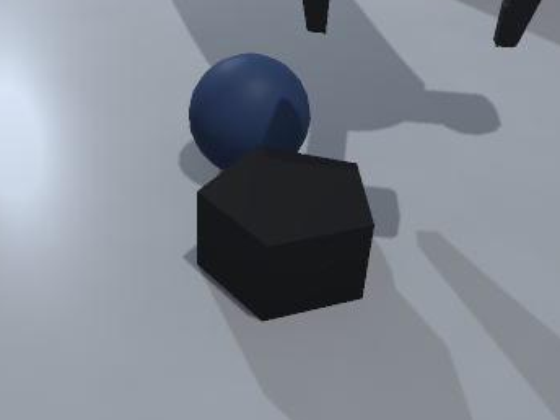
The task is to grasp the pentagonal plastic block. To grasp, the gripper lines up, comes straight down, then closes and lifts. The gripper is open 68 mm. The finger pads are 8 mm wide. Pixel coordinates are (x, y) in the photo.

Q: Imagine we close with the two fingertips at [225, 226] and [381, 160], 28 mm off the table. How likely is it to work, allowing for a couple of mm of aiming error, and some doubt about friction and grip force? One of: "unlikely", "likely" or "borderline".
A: borderline
